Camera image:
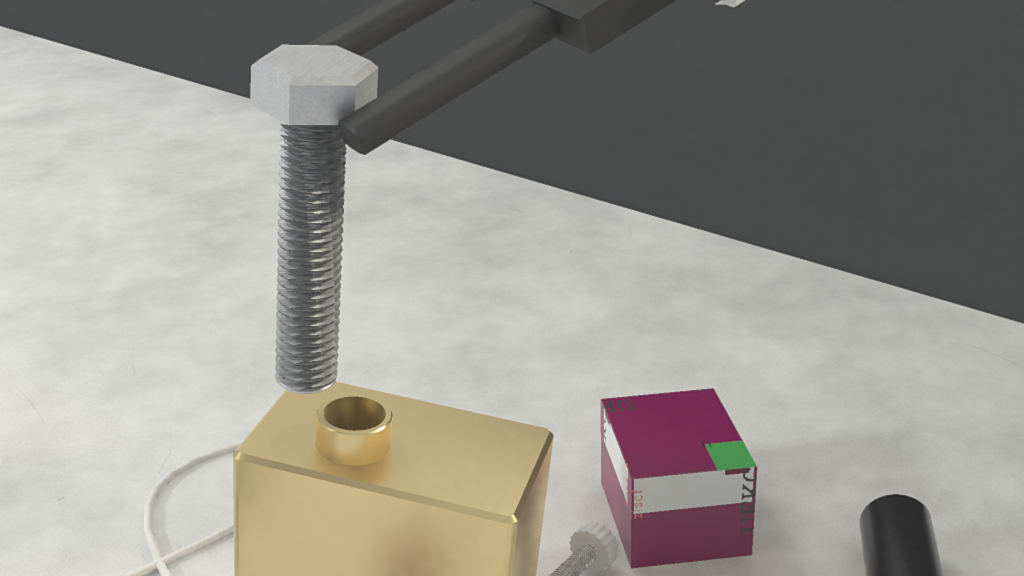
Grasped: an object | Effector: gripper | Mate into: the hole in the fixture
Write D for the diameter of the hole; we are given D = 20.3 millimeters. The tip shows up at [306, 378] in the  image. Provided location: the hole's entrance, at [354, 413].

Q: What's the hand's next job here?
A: Move the object 15.8 mm right and 3.5 mm toward the camera. Then guide it straight in.
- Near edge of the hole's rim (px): [354, 430]
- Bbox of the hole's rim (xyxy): [323, 396, 385, 430]
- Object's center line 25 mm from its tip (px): [308, 310]
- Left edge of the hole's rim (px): [323, 412]
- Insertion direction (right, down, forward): [-0.09, 0.89, 0.45]
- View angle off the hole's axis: 56.9°
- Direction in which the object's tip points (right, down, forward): [-0.10, 0.88, 0.46]
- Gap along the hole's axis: 10.6 mm
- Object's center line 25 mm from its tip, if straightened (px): [307, 310]
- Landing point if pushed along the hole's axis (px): [305, 406]
